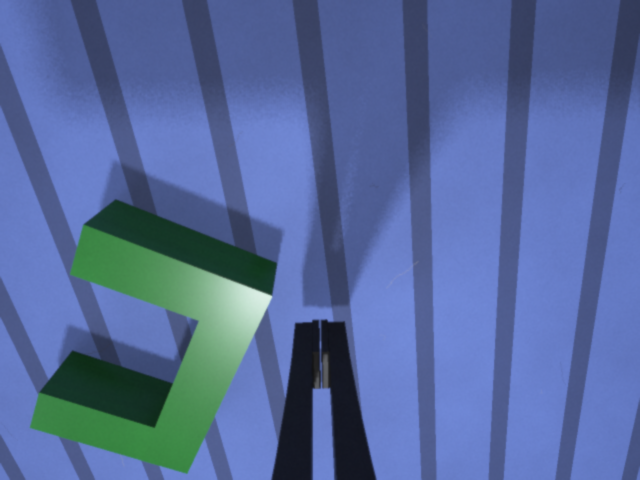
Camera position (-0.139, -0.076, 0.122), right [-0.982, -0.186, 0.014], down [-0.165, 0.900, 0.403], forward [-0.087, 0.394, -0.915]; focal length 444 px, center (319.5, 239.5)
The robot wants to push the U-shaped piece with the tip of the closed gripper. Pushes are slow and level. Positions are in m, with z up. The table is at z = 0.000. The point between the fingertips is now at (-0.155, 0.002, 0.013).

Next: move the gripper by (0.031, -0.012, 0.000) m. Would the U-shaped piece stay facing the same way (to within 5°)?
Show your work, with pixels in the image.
The push goes from (320, 335) to (220, 286).
In the image, it goes mostly left.
The center of mass is at (170, 351). Projected to the push's height, it's at (166, 358).
The push's line passes above the center of mass.
Pushing left, above the center of mass, turns it counterclockwise.
Answer: No.

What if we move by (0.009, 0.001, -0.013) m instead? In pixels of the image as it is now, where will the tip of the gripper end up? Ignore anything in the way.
(291, 310)
